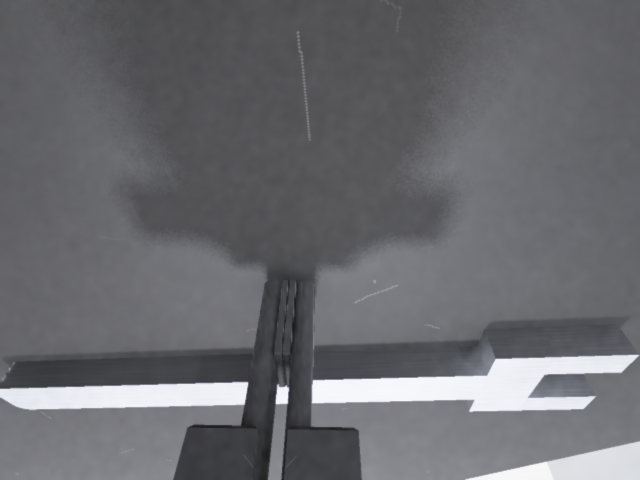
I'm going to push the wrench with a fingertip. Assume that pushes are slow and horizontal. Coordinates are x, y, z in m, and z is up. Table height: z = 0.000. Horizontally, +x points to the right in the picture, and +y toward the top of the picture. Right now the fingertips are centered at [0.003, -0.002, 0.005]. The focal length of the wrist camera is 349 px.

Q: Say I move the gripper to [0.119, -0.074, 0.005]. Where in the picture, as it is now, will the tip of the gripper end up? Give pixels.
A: [536, 393]

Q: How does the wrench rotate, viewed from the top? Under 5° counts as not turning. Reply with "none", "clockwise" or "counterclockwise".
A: clockwise

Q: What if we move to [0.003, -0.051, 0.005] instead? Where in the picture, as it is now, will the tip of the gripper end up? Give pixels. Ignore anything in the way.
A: [297, 367]
